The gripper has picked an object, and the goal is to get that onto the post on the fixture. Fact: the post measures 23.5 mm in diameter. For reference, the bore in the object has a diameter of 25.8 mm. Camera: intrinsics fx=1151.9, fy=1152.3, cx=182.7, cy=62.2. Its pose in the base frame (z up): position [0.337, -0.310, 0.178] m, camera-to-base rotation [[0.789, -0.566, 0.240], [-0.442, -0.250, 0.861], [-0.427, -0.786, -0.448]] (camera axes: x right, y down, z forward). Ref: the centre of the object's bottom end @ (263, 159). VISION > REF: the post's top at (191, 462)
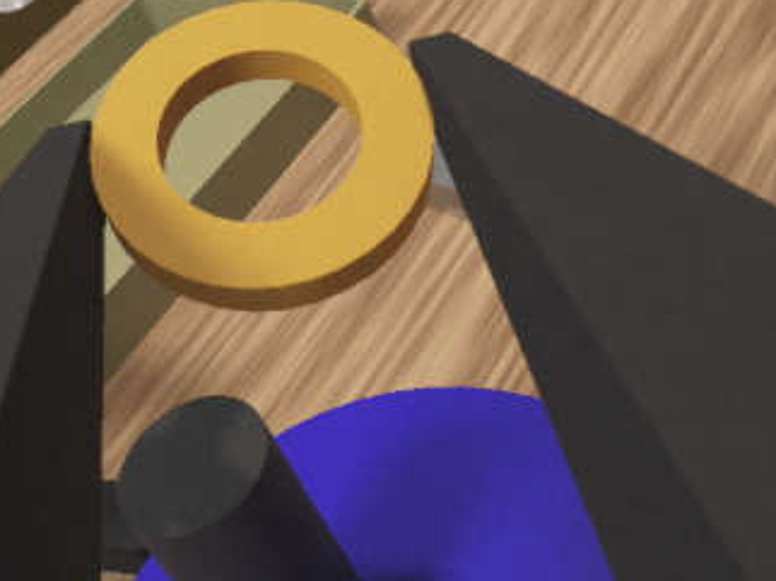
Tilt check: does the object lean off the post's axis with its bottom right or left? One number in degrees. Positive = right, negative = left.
-6
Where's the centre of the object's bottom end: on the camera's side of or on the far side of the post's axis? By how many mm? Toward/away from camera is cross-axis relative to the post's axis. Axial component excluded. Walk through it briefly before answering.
Bottom at (263, 159), post at (191, 462)
Gap along the axis ≈ 36.6 mm
Pushed straight on, it lands at (364, 350)
Its miss has a component of 1.6 px away from the camera
Scale that way ≈ 5.03 px/mm
Offset = 1.6 / 5.03 = 0.3 mm
Answer: 0.3 mm to the far side
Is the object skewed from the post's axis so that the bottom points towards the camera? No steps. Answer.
No
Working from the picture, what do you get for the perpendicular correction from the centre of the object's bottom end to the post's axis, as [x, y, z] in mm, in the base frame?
[-28.8, 4.9, 0.0]
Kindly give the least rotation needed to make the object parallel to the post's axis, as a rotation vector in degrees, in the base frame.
[-27, -2, 0]
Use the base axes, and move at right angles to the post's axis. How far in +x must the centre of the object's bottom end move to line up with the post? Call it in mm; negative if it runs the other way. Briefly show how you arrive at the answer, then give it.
Move right ≈ -29.3 mm, along [0.98, -0.18, 0.00]
Move away from the camera ≈ -0.3 mm, along [0.18, 0.98, 0.00]
x: -29.3 × 0.98 + -0.3 × 0.18 = -28.8 mm
Answer: -28.8
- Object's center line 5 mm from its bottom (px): (259, 138)
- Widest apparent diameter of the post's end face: 170 px
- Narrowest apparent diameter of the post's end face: 118 px
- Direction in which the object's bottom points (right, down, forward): [0.16, 0.61, 0.78]
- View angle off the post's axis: 47°
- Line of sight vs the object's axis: 33°
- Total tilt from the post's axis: 27°
